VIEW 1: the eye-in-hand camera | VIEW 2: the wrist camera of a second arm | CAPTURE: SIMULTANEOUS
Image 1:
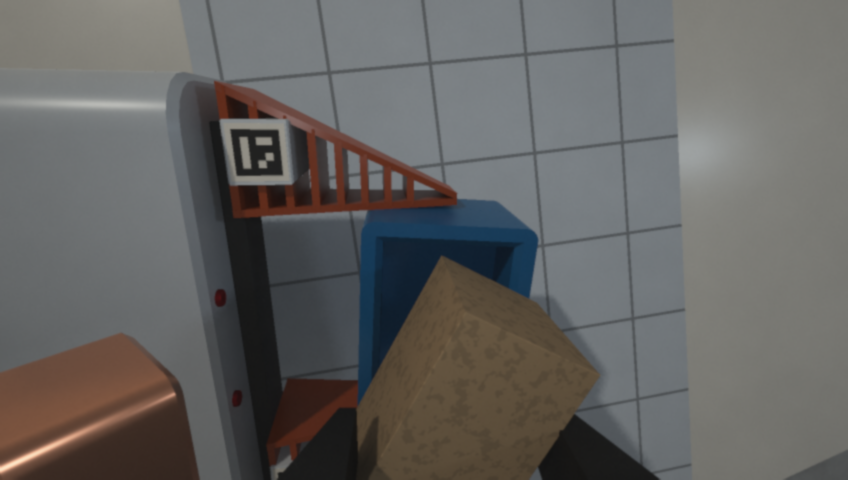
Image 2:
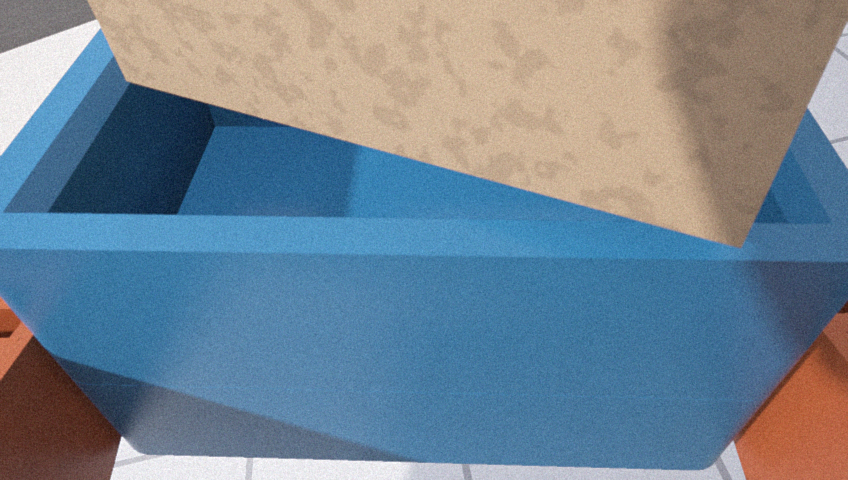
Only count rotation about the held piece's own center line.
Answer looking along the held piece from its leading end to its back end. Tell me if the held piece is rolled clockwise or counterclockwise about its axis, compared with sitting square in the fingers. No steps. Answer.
Counterclockwise

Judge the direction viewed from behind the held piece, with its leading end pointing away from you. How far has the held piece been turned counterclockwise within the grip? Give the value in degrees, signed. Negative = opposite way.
-27

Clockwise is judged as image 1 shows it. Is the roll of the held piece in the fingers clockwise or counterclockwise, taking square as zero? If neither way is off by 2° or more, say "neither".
Clockwise

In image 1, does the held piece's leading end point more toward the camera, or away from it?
Away
